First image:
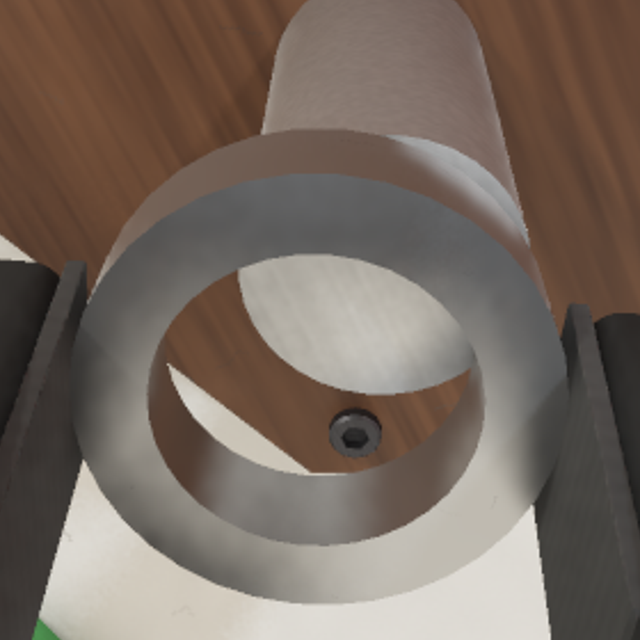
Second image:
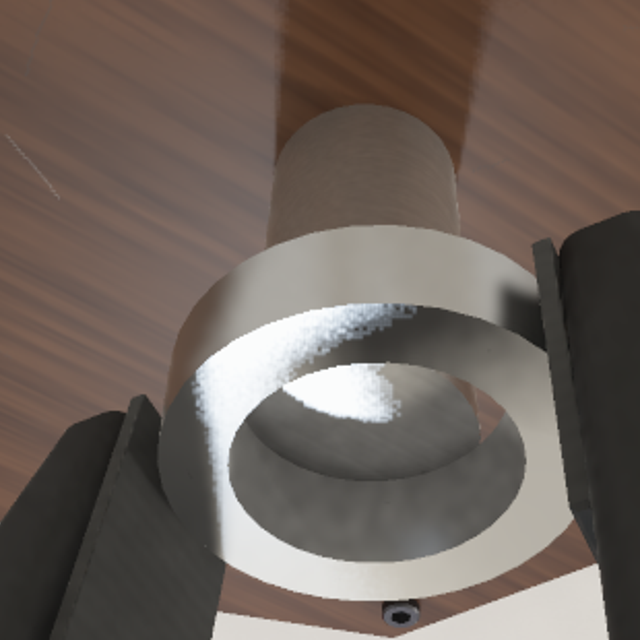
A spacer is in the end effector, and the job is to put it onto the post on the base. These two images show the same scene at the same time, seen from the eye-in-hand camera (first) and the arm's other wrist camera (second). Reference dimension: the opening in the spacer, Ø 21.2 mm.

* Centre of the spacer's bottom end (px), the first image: [317, 346]
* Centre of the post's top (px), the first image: [382, 272]
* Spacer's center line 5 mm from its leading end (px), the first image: [315, 382]
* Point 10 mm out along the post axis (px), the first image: [384, 348]
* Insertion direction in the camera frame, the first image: [0.10, -0.53, 0.84]
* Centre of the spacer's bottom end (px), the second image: [373, 389]
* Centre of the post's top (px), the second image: [360, 444]
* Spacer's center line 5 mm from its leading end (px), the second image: [374, 436]
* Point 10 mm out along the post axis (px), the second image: [358, 537]
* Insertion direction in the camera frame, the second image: [0.06, -0.67, 0.74]
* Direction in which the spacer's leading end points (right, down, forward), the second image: [0.03, -0.70, 0.71]
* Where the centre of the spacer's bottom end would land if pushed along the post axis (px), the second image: [373, 381]
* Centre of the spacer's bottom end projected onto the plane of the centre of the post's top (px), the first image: [318, 339]

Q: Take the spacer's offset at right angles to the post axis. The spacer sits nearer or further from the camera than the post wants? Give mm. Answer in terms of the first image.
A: Further, 5.3 mm.

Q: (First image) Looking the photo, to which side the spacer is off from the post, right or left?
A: Left

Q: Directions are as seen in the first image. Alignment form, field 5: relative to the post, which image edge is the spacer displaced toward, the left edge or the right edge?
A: Left edge

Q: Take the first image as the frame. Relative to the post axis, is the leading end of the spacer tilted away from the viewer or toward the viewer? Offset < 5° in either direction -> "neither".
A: neither

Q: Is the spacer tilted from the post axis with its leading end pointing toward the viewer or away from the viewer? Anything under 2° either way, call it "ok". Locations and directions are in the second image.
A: Toward

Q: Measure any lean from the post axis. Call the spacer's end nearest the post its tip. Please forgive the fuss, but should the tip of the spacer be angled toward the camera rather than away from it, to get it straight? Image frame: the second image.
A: No
